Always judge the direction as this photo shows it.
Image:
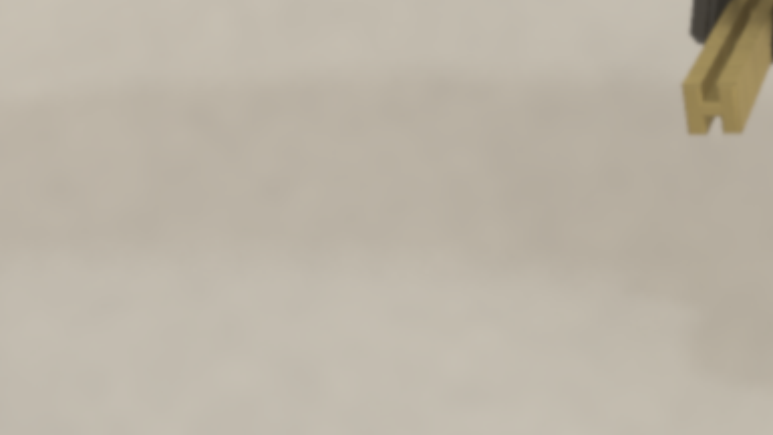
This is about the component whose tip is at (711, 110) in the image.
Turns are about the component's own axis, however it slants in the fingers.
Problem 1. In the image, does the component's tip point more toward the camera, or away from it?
Toward
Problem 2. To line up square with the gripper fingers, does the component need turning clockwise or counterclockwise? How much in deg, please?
Clockwise, 12 degrees
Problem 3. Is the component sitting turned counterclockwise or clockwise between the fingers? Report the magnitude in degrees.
Counterclockwise, 12 degrees
